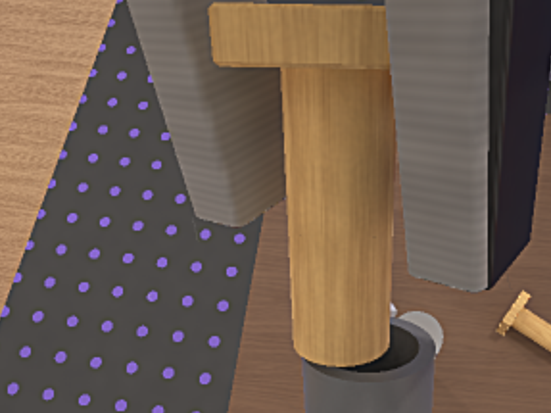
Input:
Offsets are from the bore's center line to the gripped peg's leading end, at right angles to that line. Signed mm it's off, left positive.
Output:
4 mm
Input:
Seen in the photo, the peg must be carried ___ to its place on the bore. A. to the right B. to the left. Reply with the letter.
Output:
A
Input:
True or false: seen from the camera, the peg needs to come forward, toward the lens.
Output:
False
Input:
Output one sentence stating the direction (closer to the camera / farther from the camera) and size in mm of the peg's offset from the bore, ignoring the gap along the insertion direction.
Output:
The peg is 1 mm closer to the camera.
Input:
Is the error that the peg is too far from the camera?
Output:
No
